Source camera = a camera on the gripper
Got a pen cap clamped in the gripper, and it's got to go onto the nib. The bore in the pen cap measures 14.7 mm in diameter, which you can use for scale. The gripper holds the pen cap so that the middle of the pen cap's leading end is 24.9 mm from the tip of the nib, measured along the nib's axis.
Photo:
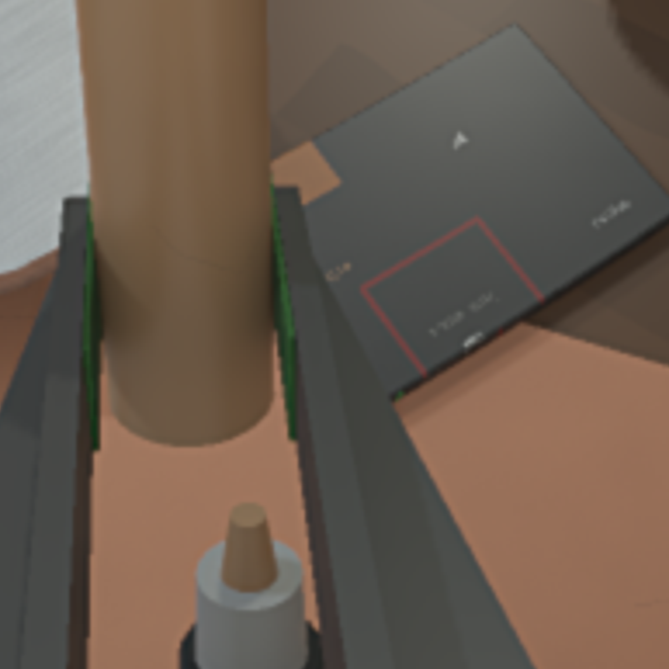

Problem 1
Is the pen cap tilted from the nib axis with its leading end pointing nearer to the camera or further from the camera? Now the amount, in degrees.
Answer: 0 deg
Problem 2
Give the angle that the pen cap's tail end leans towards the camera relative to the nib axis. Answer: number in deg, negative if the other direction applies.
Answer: 0
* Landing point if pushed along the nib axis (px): x=200, y=561
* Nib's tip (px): x=248, y=514
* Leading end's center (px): x=191, y=395
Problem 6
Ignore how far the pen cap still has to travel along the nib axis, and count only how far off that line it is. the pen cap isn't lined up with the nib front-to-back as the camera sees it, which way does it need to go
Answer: back, away from the camera
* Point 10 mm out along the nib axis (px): x=246, y=451
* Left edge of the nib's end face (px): x=229, y=515
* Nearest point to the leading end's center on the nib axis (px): x=243, y=348
